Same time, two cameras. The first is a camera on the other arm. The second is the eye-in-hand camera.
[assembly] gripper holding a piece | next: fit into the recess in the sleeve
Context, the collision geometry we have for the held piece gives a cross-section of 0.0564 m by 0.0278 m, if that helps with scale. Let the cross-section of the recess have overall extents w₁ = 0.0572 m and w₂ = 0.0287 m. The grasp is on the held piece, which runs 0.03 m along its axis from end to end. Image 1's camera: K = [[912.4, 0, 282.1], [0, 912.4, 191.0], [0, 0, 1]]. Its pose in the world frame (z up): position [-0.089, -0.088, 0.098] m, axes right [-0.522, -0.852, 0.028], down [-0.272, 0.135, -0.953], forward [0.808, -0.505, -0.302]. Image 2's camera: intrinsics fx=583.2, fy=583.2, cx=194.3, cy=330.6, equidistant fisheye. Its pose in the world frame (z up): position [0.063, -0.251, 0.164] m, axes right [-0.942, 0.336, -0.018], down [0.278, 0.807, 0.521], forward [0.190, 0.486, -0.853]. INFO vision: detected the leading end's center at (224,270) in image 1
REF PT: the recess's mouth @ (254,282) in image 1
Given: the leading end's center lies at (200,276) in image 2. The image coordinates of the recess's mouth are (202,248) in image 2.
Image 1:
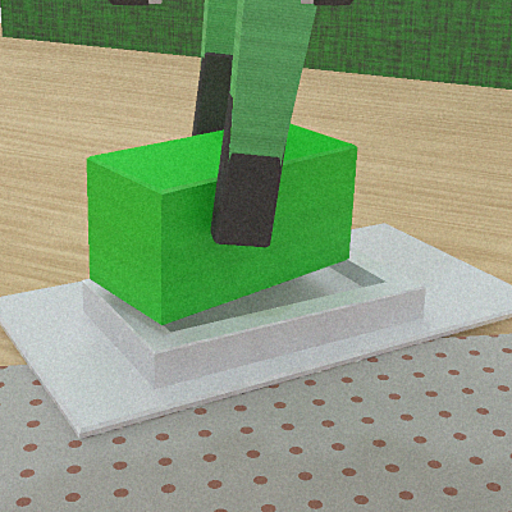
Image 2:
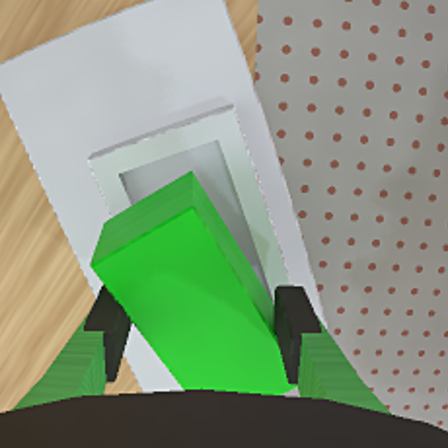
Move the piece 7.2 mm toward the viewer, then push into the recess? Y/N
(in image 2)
No. Swing the piece's tail end 2 deg to the left, pivoting on its leading end. Turn it 11 deg clockwise, as seen from its tail end. Then make that move, and push it straight in.
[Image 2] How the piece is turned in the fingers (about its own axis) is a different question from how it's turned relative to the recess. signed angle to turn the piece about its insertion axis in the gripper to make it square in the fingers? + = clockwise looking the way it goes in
+31°
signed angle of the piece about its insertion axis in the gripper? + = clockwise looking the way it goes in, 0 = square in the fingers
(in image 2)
-31°
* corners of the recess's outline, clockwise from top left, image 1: (119,284), (320,244), (386,281), (170,332)
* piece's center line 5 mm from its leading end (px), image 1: (225,251)
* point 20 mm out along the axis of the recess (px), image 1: (256,203)
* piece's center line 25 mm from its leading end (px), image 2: (203,319)
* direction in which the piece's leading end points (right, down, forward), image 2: [-0.02, -0.51, 0.86]
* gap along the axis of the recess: 3.3 mm
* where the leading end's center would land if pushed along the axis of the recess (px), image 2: (200,271)
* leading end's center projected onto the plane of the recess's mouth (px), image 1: (224,283)
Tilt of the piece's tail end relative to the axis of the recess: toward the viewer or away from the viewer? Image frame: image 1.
toward
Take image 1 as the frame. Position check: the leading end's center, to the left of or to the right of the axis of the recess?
left
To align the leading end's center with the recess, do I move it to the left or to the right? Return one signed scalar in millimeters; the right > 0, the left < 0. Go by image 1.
+7.2
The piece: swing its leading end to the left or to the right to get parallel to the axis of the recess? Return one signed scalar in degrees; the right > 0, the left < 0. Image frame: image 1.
+1
